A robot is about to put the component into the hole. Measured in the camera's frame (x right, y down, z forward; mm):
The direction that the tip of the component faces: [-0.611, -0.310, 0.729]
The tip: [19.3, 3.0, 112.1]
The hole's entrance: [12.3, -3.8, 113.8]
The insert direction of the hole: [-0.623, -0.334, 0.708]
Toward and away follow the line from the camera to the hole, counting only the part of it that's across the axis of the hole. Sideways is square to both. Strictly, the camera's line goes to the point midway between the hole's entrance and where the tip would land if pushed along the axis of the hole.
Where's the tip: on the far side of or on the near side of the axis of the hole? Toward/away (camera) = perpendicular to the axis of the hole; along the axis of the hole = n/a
Far side
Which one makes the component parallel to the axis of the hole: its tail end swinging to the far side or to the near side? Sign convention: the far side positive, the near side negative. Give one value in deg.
2
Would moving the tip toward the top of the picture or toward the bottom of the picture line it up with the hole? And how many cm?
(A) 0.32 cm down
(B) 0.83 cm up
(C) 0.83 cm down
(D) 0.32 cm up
D
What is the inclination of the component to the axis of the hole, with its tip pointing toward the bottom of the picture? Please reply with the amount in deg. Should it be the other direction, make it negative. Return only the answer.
1
